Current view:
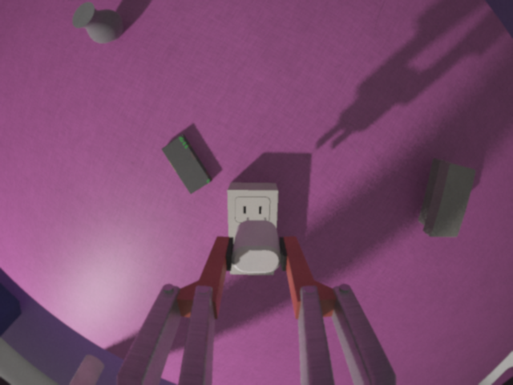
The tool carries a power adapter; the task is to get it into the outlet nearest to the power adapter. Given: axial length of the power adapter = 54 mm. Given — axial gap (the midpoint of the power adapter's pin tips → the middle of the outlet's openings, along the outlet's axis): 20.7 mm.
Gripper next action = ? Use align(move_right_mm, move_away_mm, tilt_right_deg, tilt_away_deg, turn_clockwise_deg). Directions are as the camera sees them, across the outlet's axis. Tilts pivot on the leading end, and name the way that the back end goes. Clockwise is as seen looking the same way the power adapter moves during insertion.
align(-3.3, -0.8, 0, 0, 1)
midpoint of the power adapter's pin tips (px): [256, 221]
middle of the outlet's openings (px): [252, 210]
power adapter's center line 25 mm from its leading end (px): [256, 236]
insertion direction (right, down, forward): [0.00, -0.29, 0.96]
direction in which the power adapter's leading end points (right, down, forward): [0.00, -0.29, 0.96]
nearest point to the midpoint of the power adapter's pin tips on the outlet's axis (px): [252, 220]
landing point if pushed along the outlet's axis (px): [256, 211]
